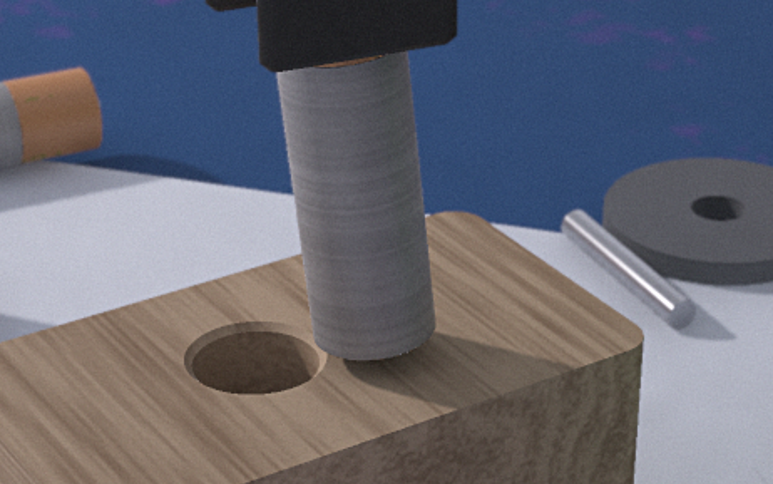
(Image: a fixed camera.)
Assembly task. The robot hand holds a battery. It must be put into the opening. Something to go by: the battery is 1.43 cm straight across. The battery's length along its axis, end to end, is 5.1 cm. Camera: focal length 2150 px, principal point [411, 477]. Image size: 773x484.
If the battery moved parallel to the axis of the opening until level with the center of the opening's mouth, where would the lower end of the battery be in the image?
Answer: [375, 351]
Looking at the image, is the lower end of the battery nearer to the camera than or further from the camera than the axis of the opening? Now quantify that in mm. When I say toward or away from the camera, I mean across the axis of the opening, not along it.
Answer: further, 0.5 mm
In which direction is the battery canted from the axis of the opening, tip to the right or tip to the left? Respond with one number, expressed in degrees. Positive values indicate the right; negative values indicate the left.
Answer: +5
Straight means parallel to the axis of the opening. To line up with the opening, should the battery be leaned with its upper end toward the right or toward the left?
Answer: Its upper end should be leaned toward the right.
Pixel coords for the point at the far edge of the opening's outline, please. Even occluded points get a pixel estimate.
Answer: [256, 325]
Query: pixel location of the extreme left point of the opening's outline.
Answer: [191, 358]
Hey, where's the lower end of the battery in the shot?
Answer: [374, 332]
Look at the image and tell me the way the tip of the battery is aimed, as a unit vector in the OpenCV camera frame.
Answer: [0.10, 0.84, 0.54]
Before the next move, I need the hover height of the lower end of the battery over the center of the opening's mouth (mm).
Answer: 2.6 mm
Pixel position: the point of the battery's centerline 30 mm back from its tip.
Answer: [345, 89]
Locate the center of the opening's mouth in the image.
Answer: [255, 356]
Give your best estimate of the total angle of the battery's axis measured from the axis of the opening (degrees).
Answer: 6 deg
